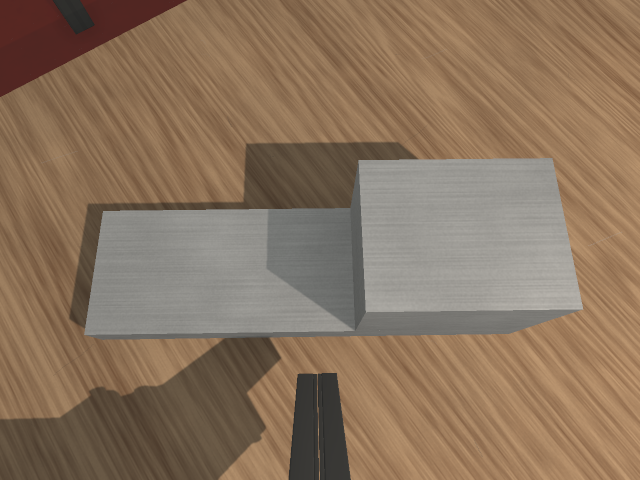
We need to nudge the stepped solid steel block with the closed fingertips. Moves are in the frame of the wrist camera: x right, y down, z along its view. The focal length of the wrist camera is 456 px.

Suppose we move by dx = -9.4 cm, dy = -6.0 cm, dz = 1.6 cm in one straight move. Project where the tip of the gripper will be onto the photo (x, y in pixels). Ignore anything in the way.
(61, 207)

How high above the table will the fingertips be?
3.3 cm

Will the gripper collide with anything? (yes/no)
no
